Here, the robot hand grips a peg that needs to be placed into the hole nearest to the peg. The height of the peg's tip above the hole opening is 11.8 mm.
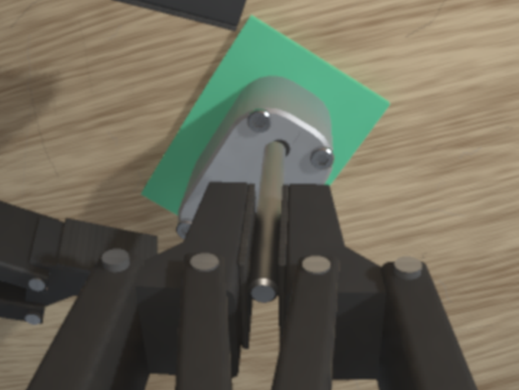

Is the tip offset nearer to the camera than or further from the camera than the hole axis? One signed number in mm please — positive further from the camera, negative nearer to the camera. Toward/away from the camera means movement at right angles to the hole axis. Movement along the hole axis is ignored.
-4.9
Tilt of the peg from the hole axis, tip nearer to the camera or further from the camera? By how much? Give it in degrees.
Nearer, 1°
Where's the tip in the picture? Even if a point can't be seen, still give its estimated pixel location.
[274, 150]
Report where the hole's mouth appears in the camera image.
[279, 148]
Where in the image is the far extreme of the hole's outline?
[278, 158]
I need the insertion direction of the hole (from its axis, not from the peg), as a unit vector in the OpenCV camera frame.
[-0.03, -0.35, 0.94]
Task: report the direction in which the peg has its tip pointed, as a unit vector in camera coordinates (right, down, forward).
[-0.05, -0.37, 0.93]
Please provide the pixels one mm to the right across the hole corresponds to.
3.6
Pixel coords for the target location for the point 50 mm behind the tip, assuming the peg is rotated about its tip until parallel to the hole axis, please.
[260, 261]
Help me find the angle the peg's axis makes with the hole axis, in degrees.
1°
